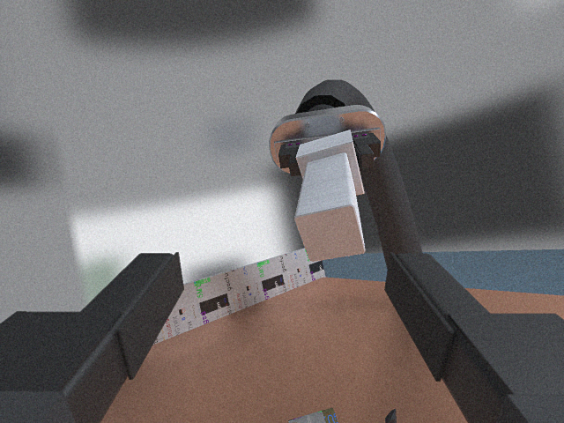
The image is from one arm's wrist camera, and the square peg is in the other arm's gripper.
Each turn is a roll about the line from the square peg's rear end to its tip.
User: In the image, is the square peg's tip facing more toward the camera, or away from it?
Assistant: Toward

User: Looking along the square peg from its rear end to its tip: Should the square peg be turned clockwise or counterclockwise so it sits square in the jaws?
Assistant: Counterclockwise

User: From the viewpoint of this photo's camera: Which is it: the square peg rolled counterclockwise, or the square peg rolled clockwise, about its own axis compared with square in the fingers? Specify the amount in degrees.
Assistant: Counterclockwise, 10°

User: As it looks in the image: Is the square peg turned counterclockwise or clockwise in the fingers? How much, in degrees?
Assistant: Counterclockwise, 10°
